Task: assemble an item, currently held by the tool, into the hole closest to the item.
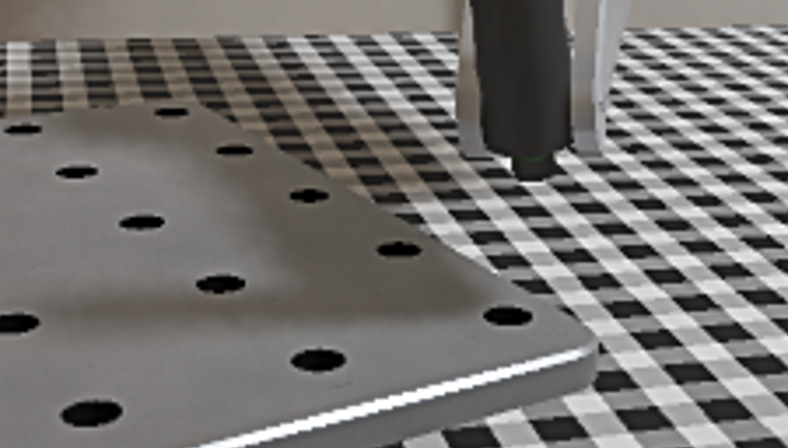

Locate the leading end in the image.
(534,174)

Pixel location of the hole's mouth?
(508,316)

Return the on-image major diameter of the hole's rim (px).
50 px

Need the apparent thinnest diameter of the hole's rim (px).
20 px

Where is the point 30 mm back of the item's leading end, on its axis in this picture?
(518,19)

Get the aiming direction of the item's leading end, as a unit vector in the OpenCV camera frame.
[0.09, 0.88, 0.47]

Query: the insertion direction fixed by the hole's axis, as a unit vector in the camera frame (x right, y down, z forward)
[-0.05, 0.93, 0.37]

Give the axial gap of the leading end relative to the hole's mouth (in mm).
26.9 mm

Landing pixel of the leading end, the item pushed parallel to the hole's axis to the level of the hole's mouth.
(528,305)

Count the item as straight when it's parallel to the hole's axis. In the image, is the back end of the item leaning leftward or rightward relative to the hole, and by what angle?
Leftward, 8°

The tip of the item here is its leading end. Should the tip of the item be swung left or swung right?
It should be swung left.

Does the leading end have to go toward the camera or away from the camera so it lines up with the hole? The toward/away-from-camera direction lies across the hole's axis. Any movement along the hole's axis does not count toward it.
toward

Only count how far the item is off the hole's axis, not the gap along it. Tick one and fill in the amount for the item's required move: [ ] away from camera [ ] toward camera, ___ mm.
Toward camera, 5.6 mm

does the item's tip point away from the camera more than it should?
yes

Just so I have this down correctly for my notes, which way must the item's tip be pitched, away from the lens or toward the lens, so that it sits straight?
Toward
